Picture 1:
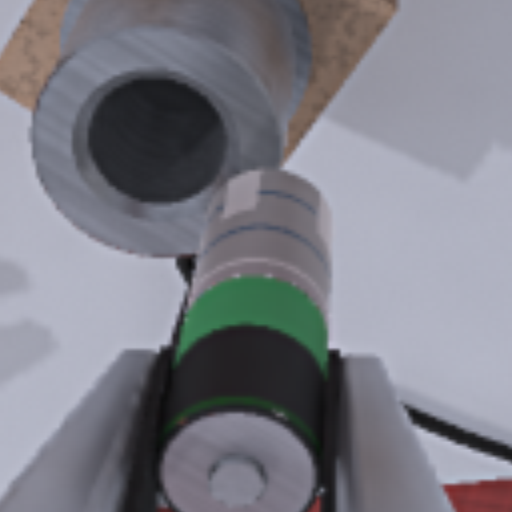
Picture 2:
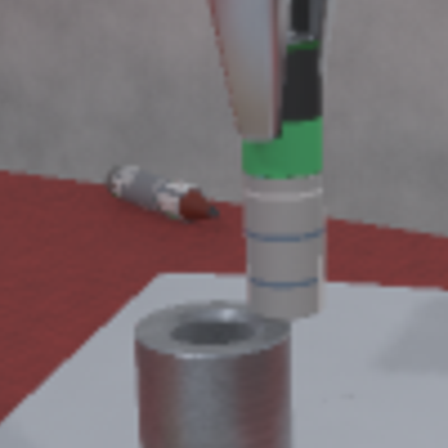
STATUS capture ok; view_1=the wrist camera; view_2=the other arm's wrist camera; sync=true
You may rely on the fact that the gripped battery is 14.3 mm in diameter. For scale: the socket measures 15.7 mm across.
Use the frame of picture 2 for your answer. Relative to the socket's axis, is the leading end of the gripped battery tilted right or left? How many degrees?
Right, 1°
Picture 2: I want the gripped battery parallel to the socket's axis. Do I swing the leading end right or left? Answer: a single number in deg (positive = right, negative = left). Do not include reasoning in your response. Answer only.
-1
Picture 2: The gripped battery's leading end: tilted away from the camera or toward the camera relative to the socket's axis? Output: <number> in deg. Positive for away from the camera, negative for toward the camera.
-1
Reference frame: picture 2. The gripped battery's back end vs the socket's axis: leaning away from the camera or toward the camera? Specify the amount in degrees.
Away, 1°
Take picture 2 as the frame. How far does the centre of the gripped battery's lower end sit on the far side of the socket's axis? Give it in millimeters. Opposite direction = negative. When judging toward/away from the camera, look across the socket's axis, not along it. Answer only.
+8.0
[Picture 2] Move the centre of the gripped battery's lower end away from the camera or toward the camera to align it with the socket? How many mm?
Toward, 8.0 mm
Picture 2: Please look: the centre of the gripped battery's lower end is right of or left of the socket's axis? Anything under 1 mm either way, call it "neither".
Right
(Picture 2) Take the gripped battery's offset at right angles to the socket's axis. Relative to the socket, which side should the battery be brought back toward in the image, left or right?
Left
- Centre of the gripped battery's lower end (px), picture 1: (269, 225)
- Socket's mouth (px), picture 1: (155, 147)
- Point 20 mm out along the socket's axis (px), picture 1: (130, 227)
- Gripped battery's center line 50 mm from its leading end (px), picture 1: (237, 476)
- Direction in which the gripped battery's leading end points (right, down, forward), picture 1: [0.09, -0.27, 0.96]
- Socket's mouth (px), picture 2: (212, 326)
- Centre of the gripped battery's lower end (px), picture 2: (286, 308)
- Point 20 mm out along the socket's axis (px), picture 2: (209, 218)
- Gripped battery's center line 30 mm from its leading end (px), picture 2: (282, 148)
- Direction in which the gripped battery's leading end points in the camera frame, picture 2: [0.03, 0.93, 0.36]
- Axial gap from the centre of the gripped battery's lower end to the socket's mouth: 0.3 mm
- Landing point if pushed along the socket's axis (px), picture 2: (286, 310)
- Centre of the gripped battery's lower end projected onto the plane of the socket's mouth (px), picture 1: (269, 224)
